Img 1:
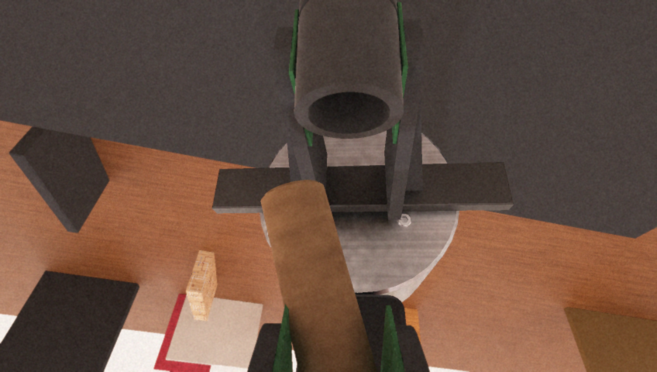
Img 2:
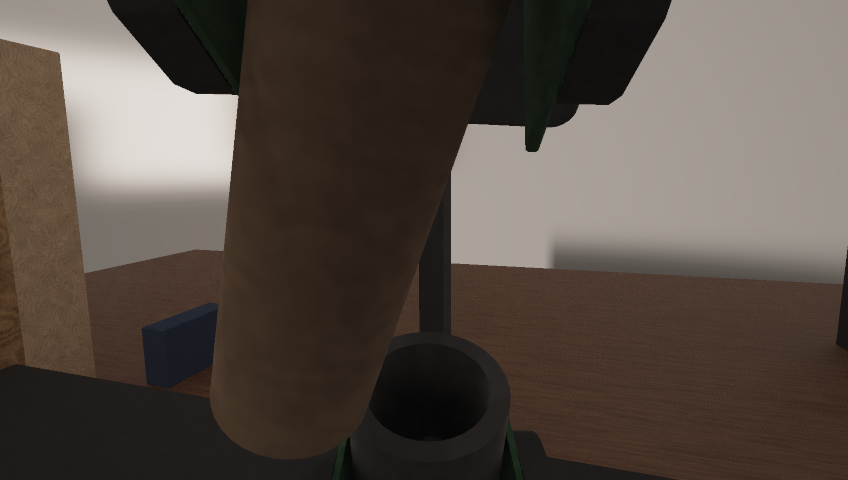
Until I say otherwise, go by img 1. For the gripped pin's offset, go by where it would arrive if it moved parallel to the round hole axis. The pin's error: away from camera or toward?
Away from the camera.

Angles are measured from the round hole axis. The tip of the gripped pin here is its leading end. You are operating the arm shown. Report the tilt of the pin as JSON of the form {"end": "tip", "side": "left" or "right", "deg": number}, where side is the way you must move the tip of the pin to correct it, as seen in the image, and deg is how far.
{"end": "tip", "side": "right", "deg": 16}

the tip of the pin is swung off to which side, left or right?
left

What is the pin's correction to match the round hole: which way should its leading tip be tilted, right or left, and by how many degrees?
Right, 16 degrees

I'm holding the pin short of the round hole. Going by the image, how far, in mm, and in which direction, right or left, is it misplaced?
10.7 mm, left
